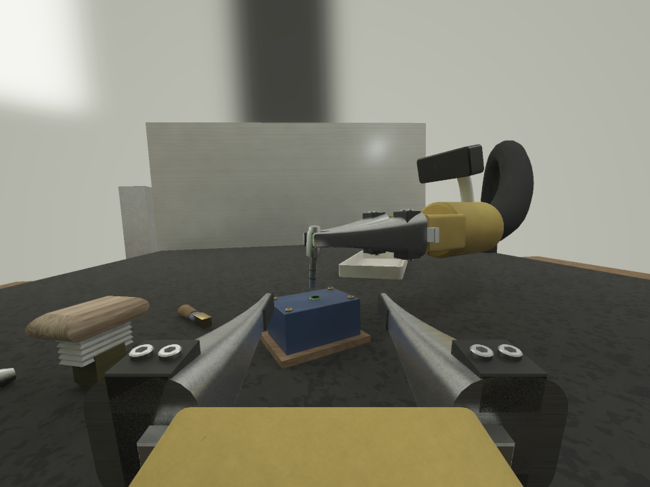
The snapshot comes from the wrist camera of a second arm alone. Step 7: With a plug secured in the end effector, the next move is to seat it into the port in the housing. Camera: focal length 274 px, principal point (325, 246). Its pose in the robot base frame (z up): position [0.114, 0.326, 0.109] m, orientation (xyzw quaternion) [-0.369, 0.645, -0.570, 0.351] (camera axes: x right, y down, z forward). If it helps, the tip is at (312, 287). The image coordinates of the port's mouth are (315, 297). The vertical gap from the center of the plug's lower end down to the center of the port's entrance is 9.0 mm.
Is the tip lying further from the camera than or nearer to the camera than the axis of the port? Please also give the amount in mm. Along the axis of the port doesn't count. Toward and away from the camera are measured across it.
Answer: Unclear from this view: somewhere between 5 mm nearer and 8 mm further. I'd look again from closer, or from another side.
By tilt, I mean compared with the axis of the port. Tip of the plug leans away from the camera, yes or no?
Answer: Yes
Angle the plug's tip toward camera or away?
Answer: toward
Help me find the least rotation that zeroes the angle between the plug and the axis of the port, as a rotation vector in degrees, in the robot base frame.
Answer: [0, 10, 0]
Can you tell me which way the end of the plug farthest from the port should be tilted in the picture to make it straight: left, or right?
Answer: Left
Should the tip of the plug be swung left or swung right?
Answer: It should be swung right.
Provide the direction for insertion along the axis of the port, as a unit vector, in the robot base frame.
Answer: [0.00, 0.00, -1.00]
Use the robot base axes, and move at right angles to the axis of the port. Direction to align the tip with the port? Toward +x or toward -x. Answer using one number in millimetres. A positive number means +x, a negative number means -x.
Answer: 1
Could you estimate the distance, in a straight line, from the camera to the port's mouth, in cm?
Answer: 24.6 cm
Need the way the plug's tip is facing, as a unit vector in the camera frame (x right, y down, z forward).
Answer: [-0.05, 0.96, 0.26]
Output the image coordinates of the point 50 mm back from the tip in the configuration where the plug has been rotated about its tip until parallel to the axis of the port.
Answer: (310, 230)
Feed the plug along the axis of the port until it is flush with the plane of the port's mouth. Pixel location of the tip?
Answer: (312, 297)
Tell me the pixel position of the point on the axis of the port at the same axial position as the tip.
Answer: (314, 287)
